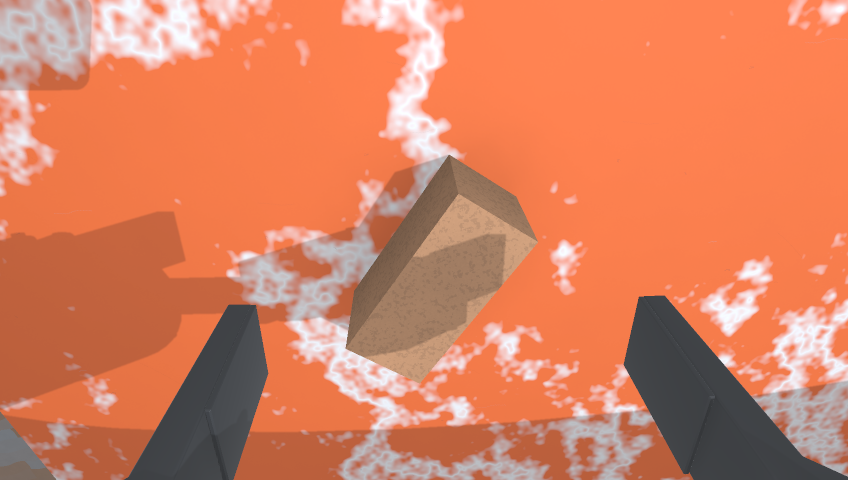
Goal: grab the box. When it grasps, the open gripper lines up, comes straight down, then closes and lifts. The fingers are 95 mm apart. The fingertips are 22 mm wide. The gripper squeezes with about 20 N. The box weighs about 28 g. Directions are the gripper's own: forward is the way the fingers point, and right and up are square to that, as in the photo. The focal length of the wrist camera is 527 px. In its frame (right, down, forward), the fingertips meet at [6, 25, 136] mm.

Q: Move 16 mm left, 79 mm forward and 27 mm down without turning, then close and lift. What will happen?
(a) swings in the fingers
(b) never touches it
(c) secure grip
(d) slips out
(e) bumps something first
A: c
